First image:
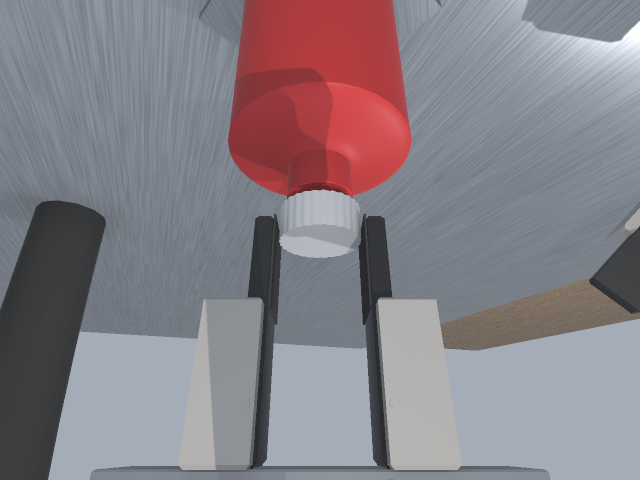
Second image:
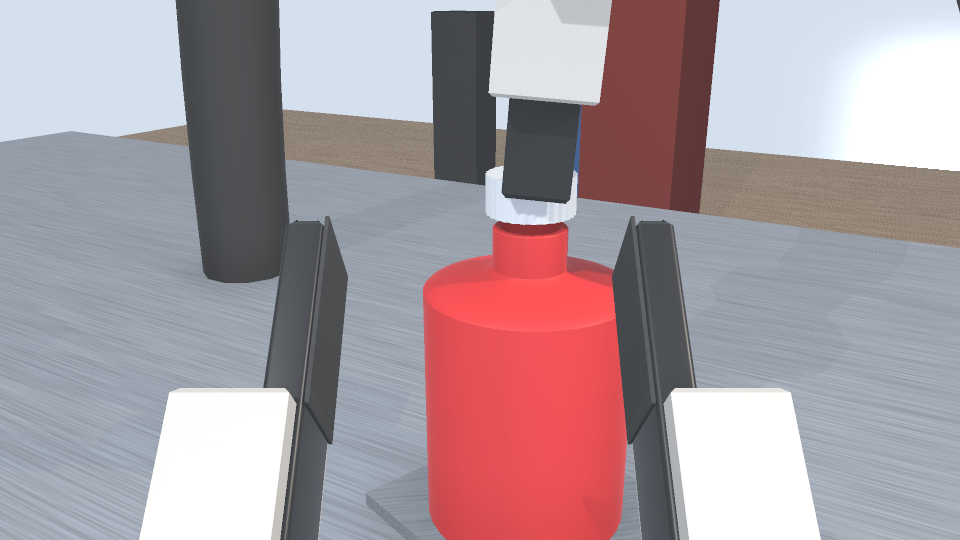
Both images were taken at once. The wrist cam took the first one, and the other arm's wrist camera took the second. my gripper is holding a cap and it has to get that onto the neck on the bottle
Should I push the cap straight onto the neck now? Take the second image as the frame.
Yes. It's lined up and straight, so push it straight on.
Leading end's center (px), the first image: (319, 210)
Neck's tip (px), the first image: (320, 200)
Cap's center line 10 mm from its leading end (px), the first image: (320, 235)
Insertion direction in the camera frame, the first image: [-0.01, -0.91, 0.42]
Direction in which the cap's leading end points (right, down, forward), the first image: [-0.01, -0.91, 0.41]
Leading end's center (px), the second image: (530, 212)
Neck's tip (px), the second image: (530, 226)
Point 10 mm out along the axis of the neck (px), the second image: (531, 196)
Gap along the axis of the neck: 4.6 mm
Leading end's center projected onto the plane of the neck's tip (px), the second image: (530, 226)
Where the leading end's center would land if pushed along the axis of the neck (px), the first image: (319, 200)
